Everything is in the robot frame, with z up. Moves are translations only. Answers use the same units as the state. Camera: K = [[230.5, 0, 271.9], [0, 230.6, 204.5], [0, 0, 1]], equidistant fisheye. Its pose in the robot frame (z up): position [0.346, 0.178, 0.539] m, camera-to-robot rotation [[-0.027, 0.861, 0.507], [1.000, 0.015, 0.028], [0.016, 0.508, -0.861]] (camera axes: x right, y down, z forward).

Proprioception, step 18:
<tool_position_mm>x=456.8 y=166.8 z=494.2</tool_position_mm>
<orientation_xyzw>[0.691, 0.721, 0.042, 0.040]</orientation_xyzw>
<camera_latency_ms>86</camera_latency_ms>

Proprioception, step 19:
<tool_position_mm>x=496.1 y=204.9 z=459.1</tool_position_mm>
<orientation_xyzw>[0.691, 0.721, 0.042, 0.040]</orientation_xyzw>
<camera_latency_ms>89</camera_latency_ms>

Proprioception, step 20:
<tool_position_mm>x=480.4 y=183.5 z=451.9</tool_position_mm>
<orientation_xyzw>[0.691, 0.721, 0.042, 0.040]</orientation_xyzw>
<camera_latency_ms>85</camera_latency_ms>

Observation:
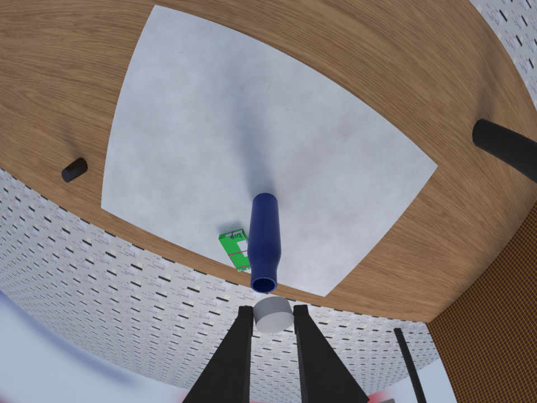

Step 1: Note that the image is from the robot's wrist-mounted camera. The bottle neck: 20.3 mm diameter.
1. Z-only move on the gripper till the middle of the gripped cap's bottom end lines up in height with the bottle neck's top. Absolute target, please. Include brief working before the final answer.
Now at x=480.4 y=183.5 z=451.9
Move by x=0.0 y=0.0 z=-21.0
x: 480.4 + 0.0 = 480.4
y: 183.5 + 0.0 = 183.5
z: 451.9 - 21.0 = 430.9
Answer: x=480.4 y=183.5 z=430.9
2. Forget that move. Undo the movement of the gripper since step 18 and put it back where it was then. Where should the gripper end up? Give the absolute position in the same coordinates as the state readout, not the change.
x=456.8 y=166.8 z=494.2
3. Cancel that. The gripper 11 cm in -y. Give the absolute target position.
x=480.4 y=73.5 z=451.9
